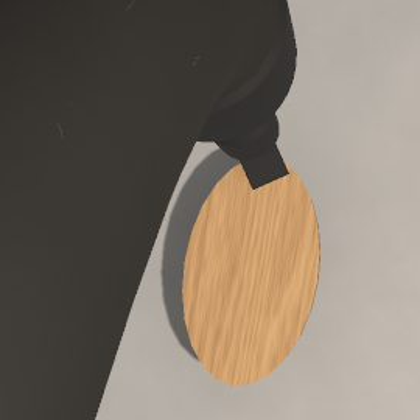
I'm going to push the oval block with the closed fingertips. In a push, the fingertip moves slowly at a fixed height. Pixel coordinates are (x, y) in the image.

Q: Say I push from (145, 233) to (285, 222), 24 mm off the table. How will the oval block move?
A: It slides, and turns clockwise by about 45° (seen from above).

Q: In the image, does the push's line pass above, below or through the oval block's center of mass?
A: Above it
